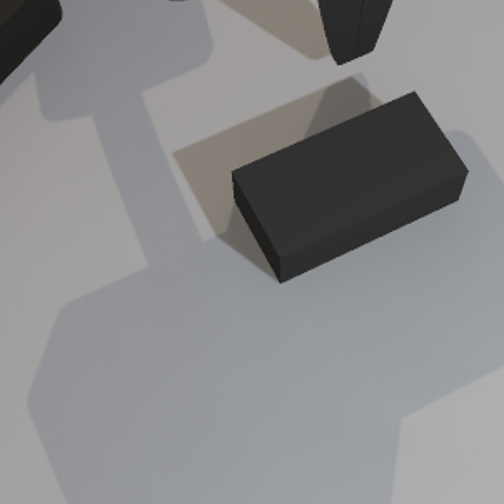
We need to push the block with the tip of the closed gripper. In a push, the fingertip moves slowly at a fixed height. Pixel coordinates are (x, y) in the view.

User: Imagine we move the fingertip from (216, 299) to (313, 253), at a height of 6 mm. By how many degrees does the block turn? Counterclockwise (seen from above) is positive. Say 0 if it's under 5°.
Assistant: 12
